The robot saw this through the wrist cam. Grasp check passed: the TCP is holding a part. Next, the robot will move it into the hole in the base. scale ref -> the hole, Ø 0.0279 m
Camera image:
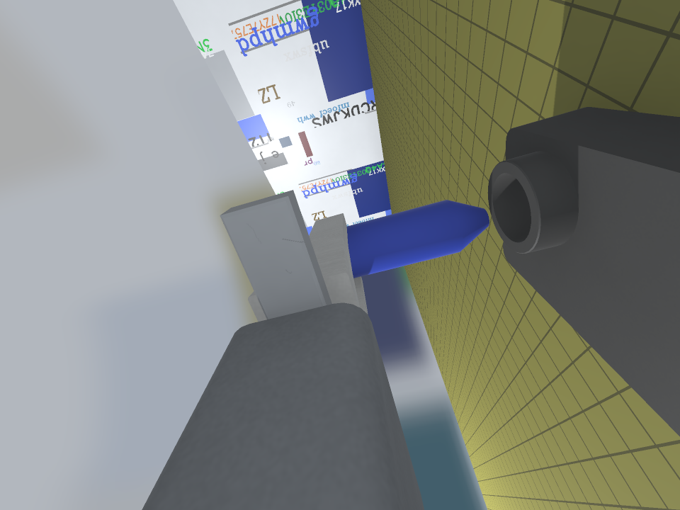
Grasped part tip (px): [484, 217]
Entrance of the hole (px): [509, 208]
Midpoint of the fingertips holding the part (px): [339, 252]
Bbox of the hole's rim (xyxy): [492, 173, 531, 242]
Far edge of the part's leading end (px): [481, 218]
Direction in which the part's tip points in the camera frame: [0.96, -0.25, -0.11]
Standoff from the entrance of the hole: 1.1 mm

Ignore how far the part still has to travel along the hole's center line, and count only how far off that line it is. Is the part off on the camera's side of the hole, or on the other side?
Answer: the other side

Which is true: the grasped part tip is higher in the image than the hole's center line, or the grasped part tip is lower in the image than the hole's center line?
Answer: Lower

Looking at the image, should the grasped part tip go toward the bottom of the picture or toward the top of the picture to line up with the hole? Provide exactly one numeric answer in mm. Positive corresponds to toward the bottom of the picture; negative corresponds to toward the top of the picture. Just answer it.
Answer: -1.2

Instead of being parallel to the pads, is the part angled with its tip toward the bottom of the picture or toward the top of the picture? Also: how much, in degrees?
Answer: 0°
